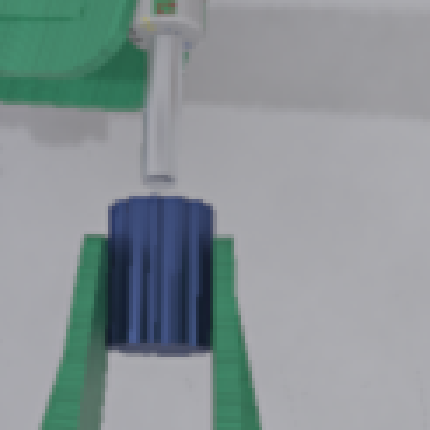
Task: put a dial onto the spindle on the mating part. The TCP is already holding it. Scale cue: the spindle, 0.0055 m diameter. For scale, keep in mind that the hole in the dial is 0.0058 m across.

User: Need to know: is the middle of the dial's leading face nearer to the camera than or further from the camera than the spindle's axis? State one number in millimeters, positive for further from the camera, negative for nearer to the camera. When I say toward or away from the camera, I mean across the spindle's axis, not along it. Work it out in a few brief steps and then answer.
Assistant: Leading end at x=162, y=208, spindle at x=159, y=185
Gap along the axis ≈ 4.1 mm
Pushed straight on, it lands at x=163, y=182
Its miss has a component of 3.2 px nearer to the camera
Scale that way ≈ 2.39 px/mm
Offset = 3.2 / 2.39 = 1.3 mm
So: -1.3
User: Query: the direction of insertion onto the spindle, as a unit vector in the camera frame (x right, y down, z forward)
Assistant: [0.03, -0.94, 0.34]
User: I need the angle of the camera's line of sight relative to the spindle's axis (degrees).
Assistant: 70
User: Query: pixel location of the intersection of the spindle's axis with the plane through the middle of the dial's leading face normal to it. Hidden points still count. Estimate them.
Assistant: x=157, y=211
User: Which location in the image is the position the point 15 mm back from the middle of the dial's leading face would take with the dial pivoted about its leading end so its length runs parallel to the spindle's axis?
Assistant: x=157, y=311
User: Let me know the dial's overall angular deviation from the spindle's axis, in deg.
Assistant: 4
